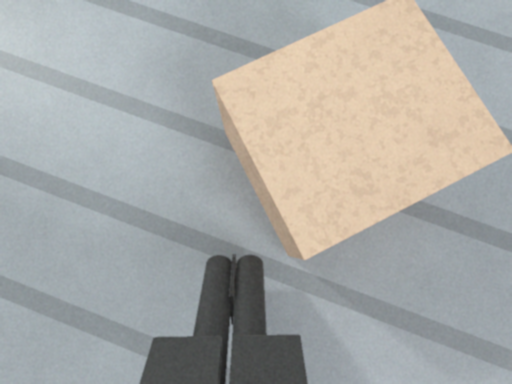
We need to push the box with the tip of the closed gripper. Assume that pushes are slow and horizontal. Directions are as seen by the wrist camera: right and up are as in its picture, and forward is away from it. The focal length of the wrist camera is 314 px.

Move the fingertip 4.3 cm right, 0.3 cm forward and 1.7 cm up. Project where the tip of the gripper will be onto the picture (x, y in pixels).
[322, 232]

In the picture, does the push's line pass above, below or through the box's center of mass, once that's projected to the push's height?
Below it

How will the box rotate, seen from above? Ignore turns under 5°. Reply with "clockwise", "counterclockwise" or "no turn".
counterclockwise

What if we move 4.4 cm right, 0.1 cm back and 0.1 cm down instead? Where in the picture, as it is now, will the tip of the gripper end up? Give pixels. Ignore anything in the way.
[325, 271]

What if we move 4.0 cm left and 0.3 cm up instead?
[152, 261]
